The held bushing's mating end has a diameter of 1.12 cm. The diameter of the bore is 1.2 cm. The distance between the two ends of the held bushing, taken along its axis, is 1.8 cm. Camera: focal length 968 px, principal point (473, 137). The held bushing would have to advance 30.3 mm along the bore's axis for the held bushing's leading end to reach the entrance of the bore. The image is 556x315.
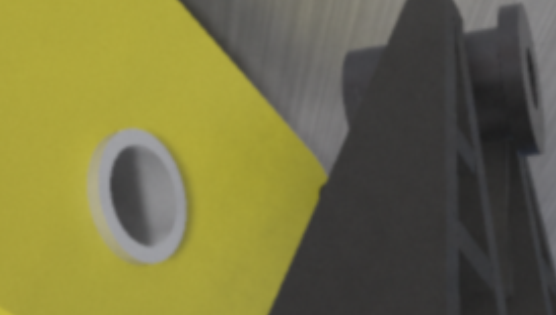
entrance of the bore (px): (144, 195)
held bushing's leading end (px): (359, 104)
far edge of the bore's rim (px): (174, 187)
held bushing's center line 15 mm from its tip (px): (505, 82)
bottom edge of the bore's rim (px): (157, 245)
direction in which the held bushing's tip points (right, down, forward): [-0.98, 0.14, 0.17]
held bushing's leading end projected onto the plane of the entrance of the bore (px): (112, 164)
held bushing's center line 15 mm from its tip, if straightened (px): (499, 70)
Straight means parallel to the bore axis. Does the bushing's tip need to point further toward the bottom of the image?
Yes
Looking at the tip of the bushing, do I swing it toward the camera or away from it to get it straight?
Away
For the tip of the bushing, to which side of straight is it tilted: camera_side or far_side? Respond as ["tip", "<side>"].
["tip", "camera_side"]
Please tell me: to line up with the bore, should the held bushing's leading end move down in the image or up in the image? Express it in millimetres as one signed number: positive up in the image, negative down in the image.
-4
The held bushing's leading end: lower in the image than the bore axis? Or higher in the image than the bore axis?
higher
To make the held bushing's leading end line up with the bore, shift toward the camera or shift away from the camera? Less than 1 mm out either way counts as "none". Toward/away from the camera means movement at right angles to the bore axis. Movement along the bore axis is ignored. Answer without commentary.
away
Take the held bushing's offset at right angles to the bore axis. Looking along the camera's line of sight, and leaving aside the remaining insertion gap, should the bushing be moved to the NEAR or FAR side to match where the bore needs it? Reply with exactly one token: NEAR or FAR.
FAR
